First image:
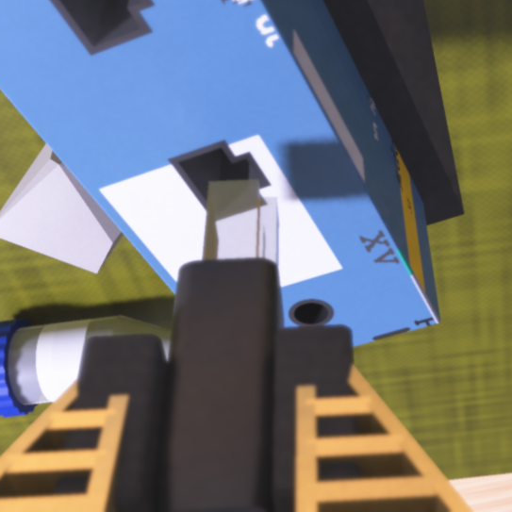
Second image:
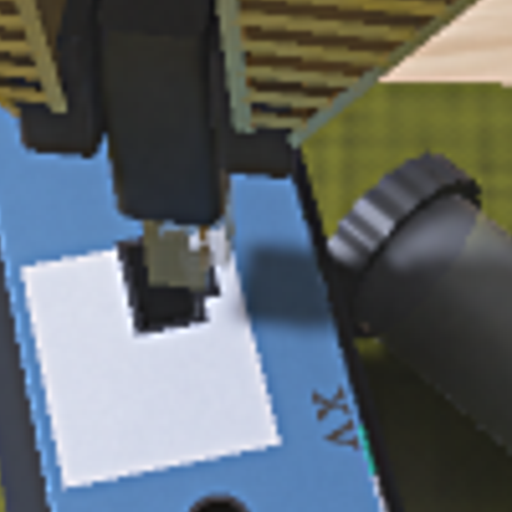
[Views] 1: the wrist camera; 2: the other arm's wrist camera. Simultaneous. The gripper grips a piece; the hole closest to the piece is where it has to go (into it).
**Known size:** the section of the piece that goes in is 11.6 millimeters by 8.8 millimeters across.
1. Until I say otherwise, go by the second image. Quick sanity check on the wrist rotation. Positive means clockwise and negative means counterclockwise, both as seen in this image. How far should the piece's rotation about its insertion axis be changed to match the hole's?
-21°

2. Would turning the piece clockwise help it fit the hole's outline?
No.

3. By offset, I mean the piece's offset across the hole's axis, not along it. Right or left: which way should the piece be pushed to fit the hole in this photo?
It should be pushed to the left.

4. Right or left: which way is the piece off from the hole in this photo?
It's off to the right.

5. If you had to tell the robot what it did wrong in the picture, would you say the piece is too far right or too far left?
I'd say it's too far right.
